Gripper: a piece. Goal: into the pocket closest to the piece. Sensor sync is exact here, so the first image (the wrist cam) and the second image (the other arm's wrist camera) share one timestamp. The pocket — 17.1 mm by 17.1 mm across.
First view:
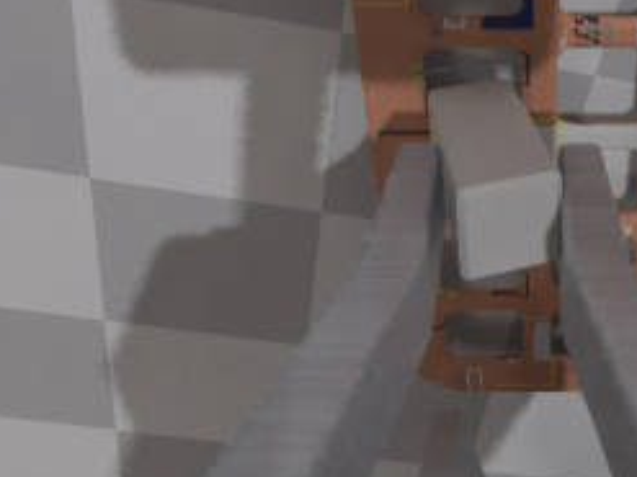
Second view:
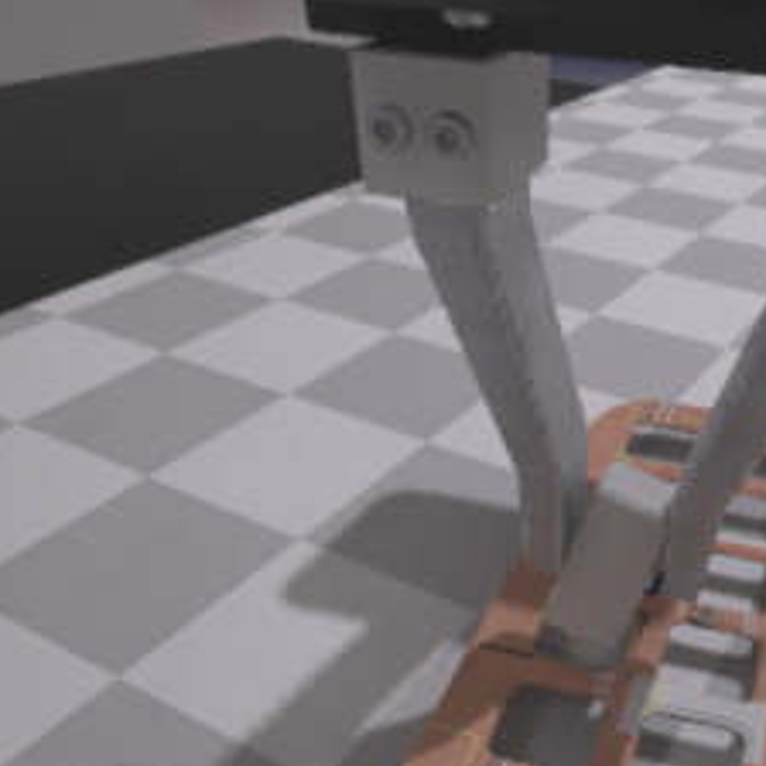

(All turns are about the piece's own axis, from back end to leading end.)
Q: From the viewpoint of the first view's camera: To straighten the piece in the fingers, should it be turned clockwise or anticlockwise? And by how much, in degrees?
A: 2 deg clockwise
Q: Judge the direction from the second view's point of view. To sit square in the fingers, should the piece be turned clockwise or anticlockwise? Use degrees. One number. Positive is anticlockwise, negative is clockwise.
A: -2
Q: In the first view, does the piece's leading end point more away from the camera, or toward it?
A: away
